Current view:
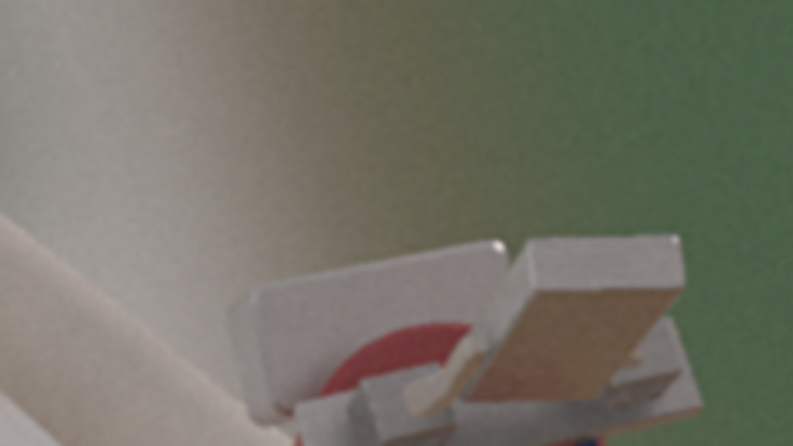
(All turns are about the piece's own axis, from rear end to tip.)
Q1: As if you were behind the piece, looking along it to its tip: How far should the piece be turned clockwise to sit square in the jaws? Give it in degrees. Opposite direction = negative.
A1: 12

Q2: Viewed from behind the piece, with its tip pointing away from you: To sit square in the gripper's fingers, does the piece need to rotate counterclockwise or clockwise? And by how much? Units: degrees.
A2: Clockwise, 12 degrees

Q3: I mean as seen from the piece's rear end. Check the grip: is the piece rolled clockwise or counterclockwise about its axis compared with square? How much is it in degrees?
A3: Counterclockwise, 12 degrees

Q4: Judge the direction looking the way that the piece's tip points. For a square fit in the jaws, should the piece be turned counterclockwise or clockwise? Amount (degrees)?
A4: Clockwise, 12 degrees
